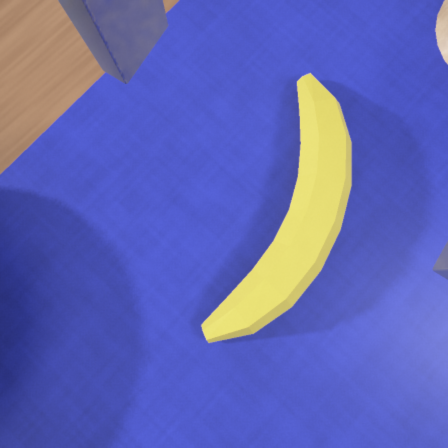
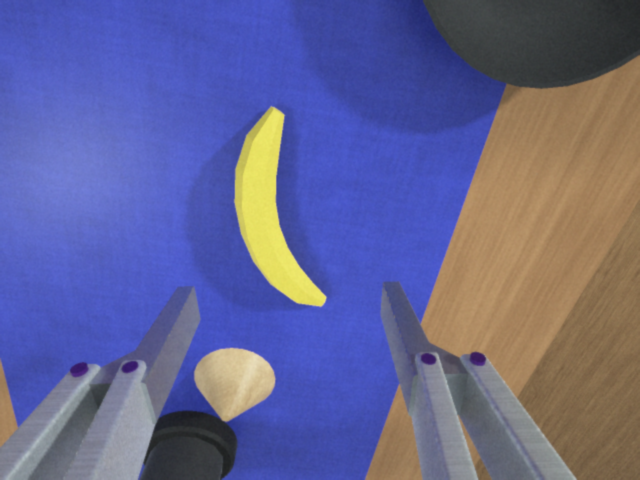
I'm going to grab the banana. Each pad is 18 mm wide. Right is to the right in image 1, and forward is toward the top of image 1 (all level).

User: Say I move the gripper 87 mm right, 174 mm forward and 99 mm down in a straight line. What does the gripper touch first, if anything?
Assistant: Nothing
